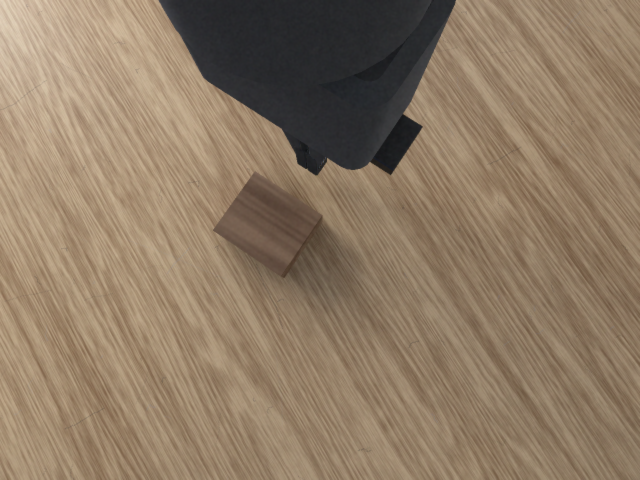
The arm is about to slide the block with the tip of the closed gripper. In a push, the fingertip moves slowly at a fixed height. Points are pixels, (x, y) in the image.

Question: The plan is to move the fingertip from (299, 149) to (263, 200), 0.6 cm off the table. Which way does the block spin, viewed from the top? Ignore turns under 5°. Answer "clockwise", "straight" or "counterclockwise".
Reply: counterclockwise
